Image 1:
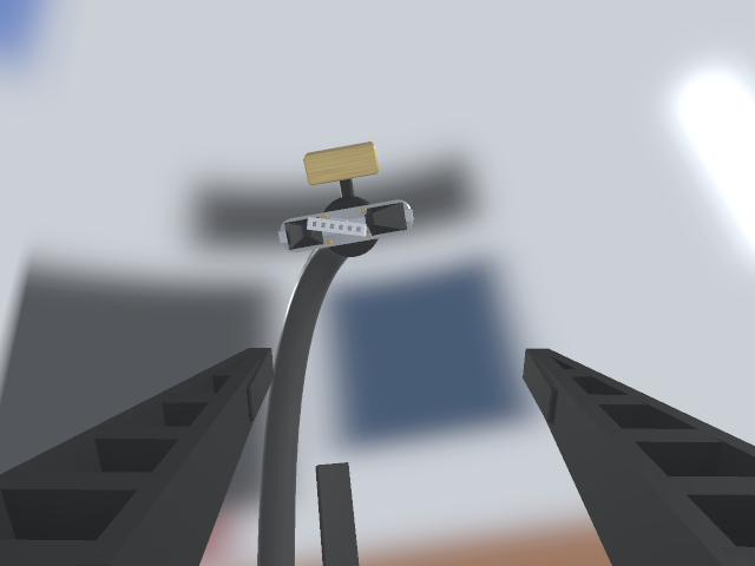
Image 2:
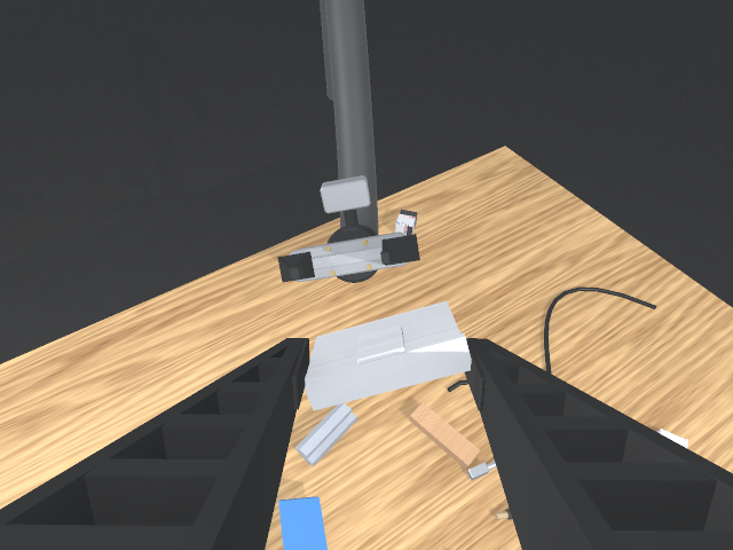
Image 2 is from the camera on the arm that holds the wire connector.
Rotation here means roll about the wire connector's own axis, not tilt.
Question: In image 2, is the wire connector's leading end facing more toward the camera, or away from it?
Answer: Away

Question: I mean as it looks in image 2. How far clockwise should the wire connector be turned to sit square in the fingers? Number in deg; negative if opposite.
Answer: +17

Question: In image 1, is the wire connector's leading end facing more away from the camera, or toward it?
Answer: Toward

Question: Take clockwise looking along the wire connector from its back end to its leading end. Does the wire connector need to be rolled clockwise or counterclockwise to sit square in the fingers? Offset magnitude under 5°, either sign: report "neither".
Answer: Clockwise
